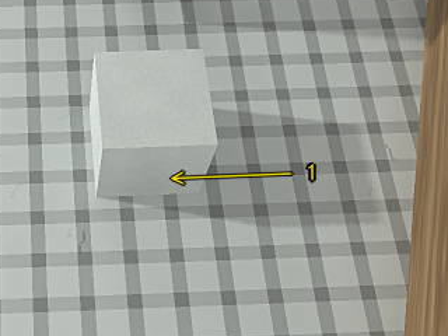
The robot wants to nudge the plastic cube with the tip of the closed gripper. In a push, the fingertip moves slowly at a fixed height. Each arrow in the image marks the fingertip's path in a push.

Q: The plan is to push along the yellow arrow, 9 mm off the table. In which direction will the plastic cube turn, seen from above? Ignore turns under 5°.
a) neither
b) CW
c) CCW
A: b
